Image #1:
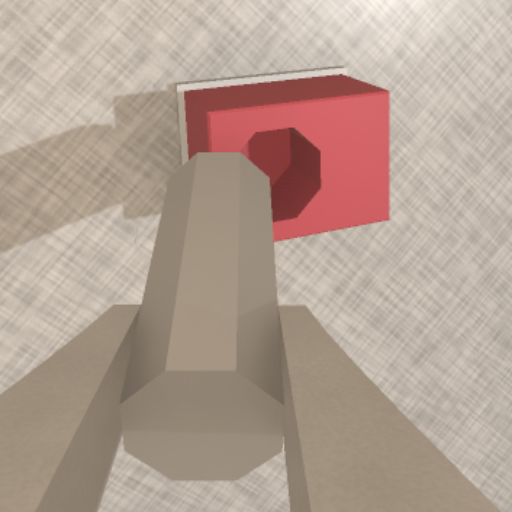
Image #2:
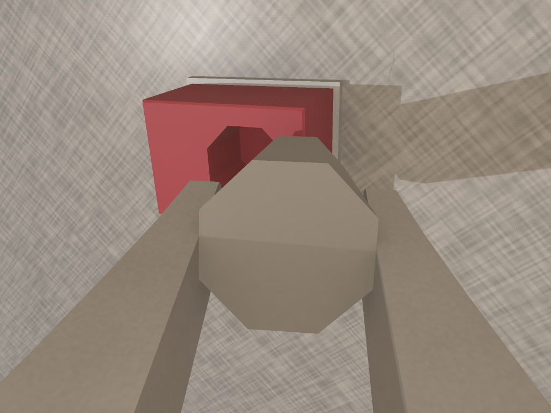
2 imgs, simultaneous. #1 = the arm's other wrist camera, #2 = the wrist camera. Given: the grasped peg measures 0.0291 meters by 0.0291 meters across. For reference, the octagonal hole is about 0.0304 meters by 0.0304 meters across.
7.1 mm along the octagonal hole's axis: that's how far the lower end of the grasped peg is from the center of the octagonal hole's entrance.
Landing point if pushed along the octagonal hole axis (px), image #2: (302, 174)
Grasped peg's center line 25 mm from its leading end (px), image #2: (293, 196)

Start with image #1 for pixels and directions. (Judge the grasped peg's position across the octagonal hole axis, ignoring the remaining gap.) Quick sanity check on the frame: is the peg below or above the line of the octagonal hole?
Below

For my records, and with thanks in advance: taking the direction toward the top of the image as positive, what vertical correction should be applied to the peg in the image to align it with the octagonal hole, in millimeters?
+1 mm
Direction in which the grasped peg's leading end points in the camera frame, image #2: [0.08, -0.19, 0.98]
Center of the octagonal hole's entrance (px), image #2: (246, 169)

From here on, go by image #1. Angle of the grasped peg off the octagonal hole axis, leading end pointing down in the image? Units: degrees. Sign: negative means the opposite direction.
-13.5

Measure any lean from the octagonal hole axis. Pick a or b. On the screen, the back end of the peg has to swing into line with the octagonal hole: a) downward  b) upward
b
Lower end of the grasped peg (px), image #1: (219, 195)
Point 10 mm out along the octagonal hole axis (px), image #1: (288, 187)
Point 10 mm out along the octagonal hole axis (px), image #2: (234, 179)
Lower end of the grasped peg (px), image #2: (295, 182)

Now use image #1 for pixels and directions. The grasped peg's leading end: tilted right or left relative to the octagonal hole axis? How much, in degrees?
16.9° right

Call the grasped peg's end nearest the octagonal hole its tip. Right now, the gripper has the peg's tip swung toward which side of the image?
Right
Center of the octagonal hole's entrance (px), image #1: (276, 176)

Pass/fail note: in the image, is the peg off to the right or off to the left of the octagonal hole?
Off to the left

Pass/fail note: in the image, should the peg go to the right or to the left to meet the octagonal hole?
To the right
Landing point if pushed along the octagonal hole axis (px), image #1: (213, 186)
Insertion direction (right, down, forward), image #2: [0.38, -0.39, 0.84]

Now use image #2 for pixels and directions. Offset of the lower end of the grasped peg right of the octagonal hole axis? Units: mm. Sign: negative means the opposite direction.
20

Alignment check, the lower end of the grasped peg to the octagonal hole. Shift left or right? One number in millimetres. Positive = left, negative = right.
20
